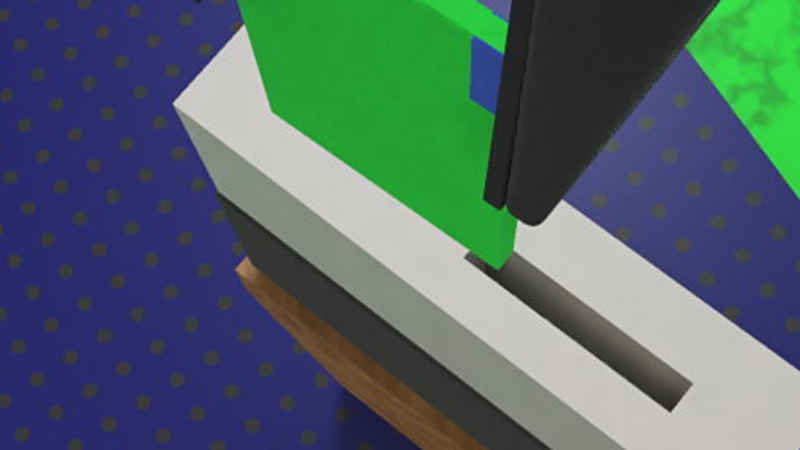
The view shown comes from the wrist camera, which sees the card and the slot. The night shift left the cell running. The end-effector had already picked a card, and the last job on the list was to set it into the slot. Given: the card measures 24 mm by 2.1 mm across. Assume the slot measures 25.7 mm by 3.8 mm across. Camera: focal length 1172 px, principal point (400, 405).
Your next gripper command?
Shift the card 0.0175 m right and 0.0050 m toward the camera. Then slide it straight in.
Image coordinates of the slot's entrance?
(576, 319)
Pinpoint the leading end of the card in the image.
(390, 181)
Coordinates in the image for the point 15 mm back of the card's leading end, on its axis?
(379, 92)
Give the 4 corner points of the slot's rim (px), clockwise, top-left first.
(486, 230), (693, 383), (670, 413), (463, 257)
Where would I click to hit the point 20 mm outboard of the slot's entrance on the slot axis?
(597, 248)
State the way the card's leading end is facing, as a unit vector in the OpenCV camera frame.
[0.04, 0.24, 0.97]
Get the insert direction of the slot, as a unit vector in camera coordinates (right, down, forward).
[0.06, 0.22, 0.97]
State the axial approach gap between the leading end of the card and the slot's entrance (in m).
0.0205
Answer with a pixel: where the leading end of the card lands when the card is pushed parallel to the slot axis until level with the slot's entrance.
(403, 263)
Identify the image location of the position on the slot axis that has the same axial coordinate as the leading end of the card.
(598, 246)
